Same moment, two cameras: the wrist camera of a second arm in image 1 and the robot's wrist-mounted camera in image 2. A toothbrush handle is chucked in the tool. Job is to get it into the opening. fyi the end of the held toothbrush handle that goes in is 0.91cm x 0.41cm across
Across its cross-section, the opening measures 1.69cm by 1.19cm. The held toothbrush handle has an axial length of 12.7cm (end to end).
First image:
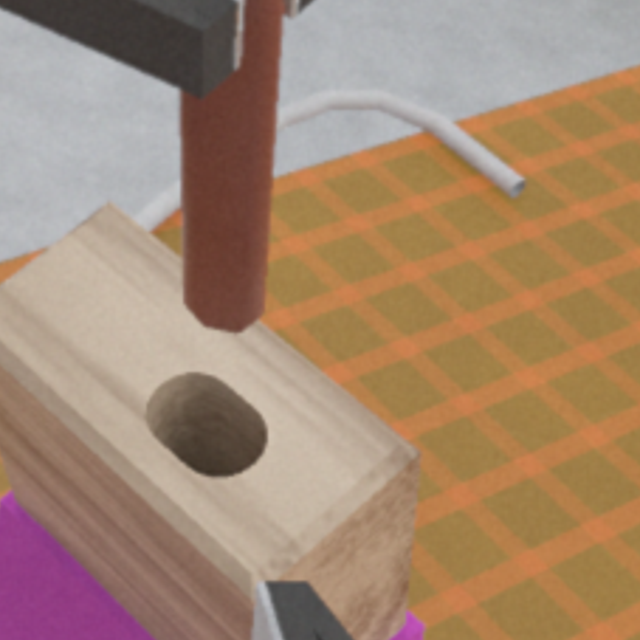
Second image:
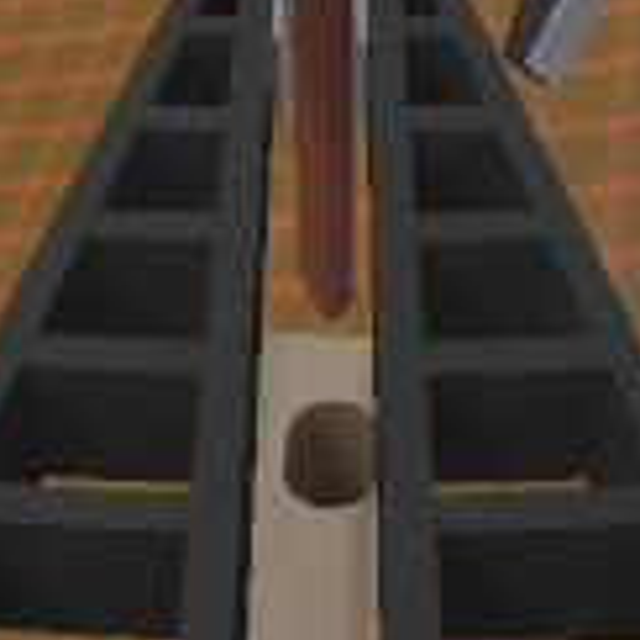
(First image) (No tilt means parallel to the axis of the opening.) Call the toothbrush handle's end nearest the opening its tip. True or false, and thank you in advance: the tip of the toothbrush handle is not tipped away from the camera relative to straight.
False
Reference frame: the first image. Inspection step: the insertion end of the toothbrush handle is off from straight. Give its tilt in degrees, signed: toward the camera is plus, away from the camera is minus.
-3.3°
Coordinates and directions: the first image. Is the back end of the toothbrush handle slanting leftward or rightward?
It slants rightward.
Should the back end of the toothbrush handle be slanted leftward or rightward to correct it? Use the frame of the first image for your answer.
It should be slanted leftward.
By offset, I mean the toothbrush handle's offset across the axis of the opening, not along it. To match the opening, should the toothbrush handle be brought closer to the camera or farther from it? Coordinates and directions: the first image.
Farther
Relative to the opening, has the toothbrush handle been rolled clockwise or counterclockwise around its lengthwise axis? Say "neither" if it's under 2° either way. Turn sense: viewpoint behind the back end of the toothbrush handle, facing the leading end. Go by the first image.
Counterclockwise
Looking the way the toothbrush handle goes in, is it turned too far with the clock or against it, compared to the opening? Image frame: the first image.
Against it
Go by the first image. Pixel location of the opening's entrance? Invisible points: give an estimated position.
[206, 424]
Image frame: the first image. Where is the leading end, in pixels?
[223, 321]
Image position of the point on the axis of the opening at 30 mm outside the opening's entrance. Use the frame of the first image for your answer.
[189, 286]
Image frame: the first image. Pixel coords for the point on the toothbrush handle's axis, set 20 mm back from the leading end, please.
[225, 218]
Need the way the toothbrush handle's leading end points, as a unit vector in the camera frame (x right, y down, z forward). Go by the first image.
[0.11, 0.49, 0.86]
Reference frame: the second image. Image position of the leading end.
[326, 305]
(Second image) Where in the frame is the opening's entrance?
[331, 453]
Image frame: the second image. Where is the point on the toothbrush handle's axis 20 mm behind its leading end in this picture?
[324, 183]
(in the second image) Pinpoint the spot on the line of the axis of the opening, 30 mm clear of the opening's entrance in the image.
[331, 314]
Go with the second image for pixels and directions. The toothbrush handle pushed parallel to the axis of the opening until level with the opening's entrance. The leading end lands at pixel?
[326, 426]
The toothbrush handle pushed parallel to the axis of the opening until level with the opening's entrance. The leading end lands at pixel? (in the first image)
[234, 439]
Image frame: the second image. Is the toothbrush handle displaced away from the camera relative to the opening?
Yes
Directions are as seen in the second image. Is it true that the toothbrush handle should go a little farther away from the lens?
No
